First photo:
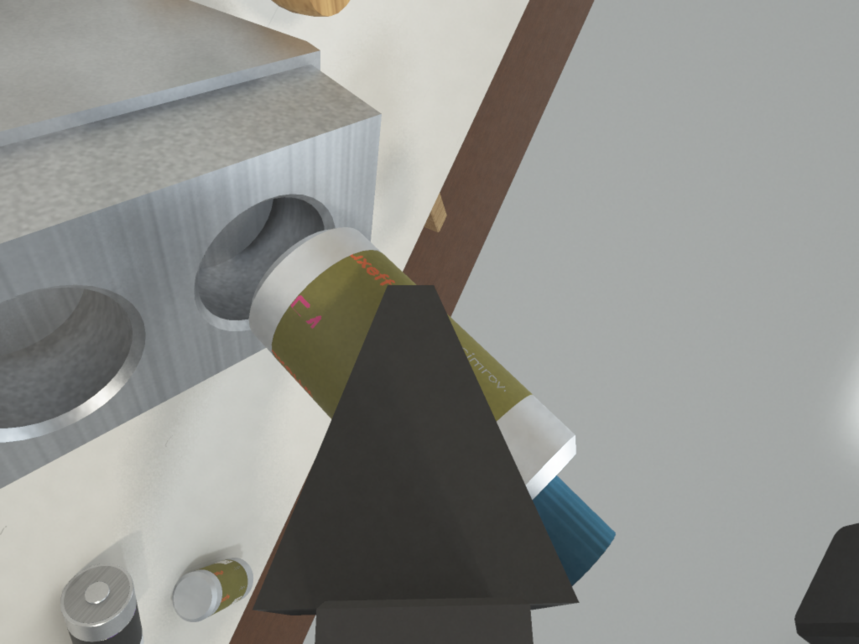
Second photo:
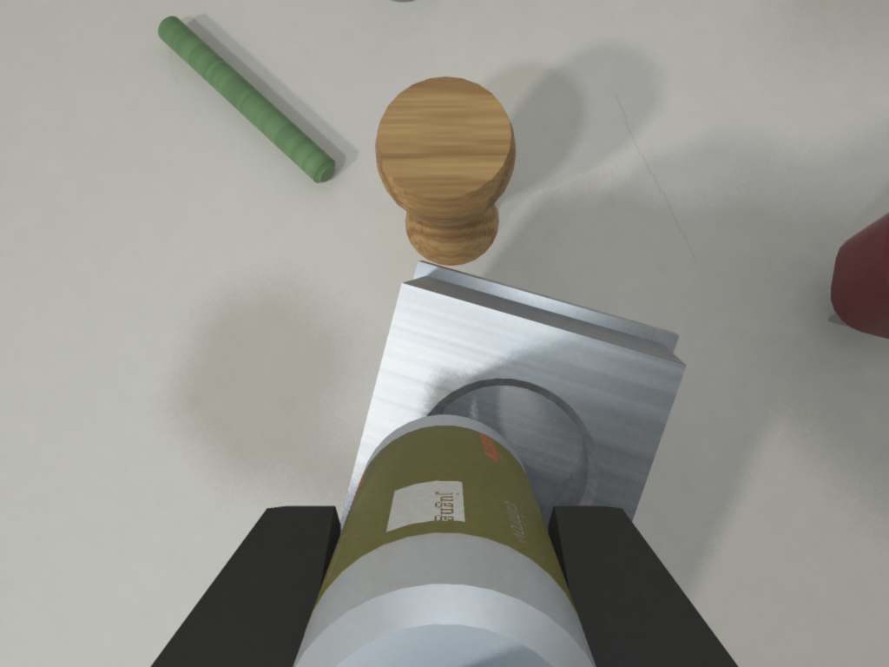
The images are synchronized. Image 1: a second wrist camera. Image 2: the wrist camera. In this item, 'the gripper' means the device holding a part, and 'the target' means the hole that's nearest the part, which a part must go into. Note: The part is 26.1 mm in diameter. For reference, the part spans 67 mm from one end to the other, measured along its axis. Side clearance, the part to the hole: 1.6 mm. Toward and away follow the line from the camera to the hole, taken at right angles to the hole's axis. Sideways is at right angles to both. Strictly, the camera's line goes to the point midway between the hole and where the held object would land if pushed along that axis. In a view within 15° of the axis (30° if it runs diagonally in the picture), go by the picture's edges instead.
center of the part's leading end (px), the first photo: (303, 278)
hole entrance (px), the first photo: (270, 266)
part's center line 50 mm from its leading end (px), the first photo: (504, 482)
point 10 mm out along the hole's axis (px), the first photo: (299, 295)
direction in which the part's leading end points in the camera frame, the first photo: [-0.69, -0.66, 0.29]
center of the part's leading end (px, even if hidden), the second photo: (444, 492)
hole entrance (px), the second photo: (503, 469)
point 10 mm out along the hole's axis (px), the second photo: (498, 491)
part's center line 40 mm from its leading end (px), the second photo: (444, 644)
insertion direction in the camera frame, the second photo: [0.16, -0.14, 0.98]
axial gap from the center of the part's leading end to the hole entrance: 13.5 mm
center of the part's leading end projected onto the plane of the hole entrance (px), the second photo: (456, 463)
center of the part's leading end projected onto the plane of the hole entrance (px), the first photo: (260, 237)
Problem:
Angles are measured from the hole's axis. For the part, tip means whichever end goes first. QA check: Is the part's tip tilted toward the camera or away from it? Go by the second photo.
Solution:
The tip is tilted 3° away from the camera.
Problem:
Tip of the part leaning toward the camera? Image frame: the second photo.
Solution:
No
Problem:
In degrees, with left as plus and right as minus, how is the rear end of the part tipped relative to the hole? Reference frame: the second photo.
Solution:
-8°
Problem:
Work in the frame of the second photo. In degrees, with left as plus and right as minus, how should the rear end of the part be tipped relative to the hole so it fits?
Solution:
+8°
